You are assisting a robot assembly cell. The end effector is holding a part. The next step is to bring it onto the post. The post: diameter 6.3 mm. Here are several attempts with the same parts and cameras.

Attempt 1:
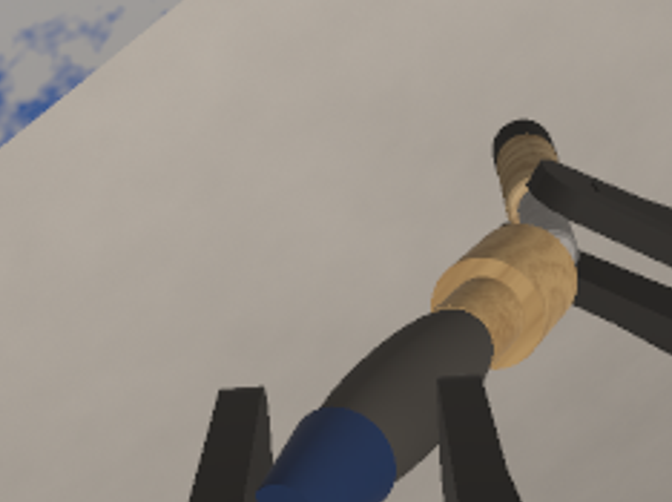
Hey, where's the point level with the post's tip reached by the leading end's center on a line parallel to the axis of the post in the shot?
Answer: [515, 239]
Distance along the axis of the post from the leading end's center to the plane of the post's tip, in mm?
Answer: 14 mm

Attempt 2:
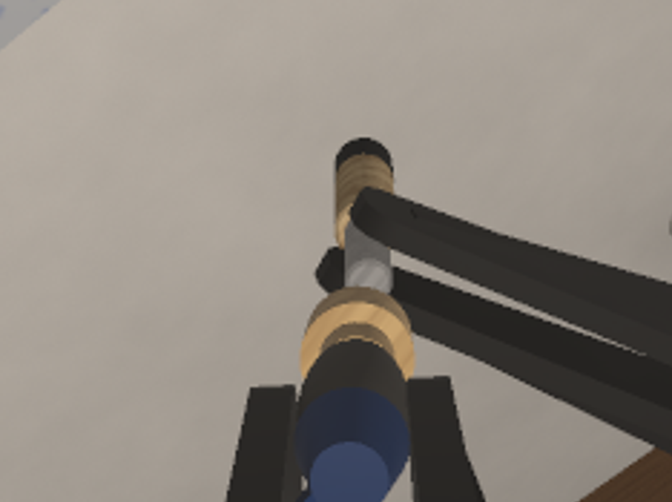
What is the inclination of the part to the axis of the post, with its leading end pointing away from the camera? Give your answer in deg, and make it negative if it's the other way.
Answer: 12.7
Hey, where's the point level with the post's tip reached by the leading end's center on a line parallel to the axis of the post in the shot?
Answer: [357, 282]
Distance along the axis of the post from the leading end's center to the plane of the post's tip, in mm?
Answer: 19 mm

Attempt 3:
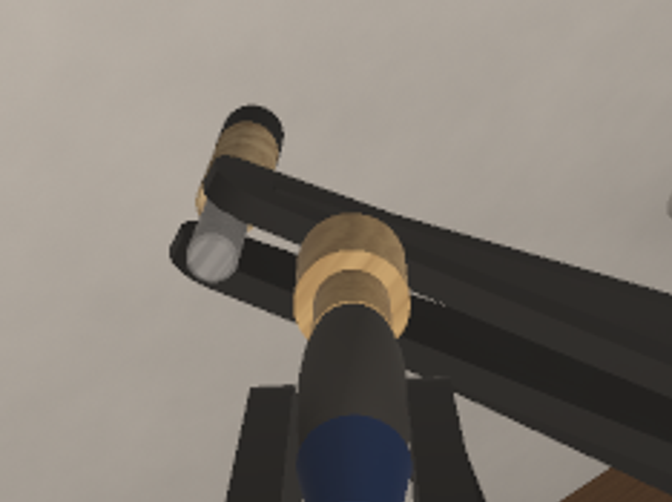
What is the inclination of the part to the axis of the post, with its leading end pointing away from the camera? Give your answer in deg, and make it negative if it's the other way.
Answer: 1.3
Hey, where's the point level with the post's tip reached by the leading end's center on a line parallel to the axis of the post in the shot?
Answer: [352, 252]
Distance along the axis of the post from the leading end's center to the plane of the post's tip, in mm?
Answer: 4 mm

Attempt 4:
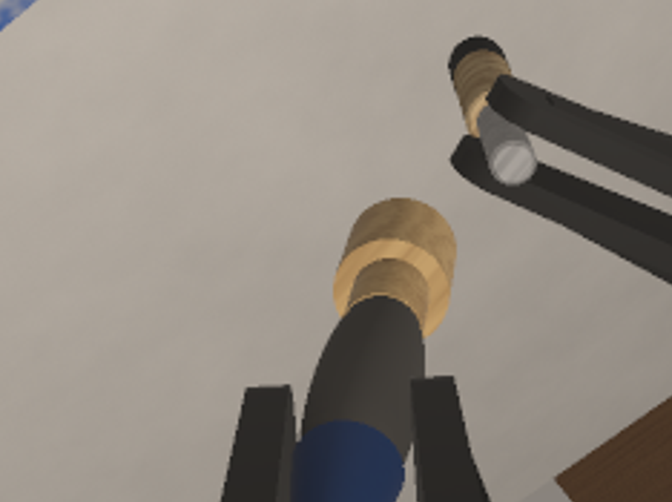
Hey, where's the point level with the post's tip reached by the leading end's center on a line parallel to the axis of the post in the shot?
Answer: [394, 175]
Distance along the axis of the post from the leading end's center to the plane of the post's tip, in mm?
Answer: 27 mm

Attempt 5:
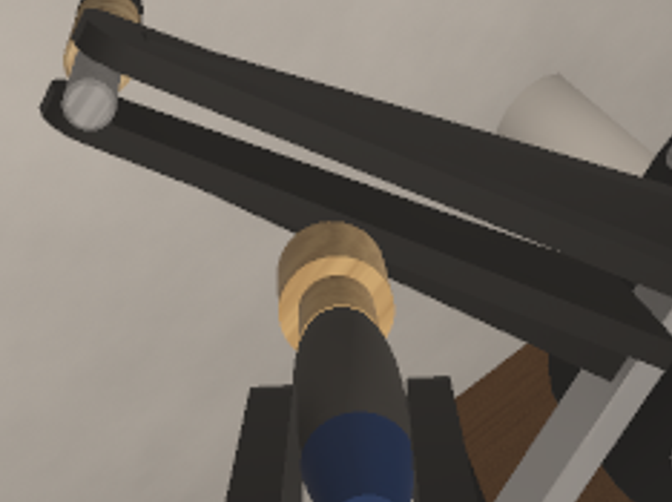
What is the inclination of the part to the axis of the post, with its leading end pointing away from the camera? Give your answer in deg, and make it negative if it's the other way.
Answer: 3.5
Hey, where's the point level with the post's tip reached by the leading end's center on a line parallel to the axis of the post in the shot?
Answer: [322, 239]
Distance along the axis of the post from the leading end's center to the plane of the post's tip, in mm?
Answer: 11 mm

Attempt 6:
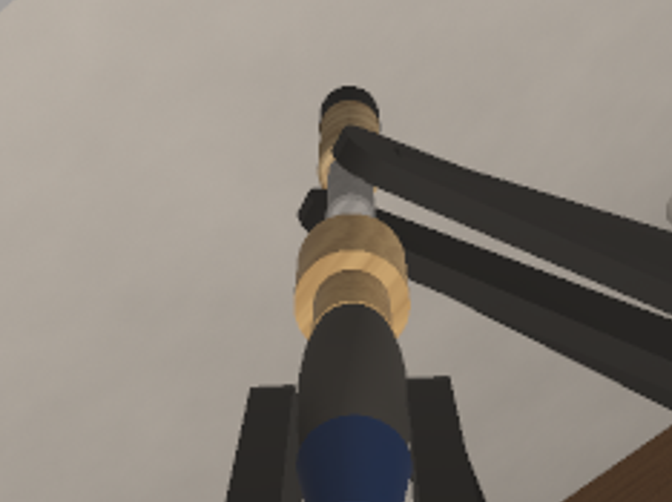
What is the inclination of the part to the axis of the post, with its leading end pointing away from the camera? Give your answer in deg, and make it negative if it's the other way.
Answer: 0.0
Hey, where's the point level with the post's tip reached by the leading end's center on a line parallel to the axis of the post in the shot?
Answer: [350, 218]
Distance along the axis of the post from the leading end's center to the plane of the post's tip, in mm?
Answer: 17 mm

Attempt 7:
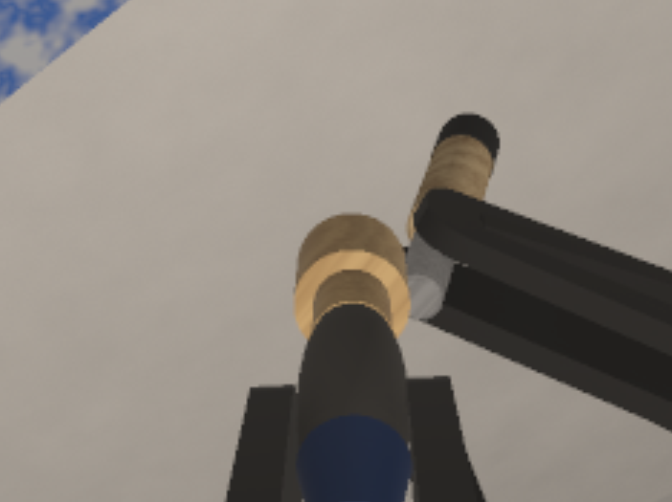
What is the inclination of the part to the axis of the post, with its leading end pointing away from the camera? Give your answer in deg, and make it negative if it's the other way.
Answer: 8.9
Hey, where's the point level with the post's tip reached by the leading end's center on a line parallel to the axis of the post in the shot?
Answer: [363, 236]
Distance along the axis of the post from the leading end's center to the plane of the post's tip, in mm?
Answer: 8 mm
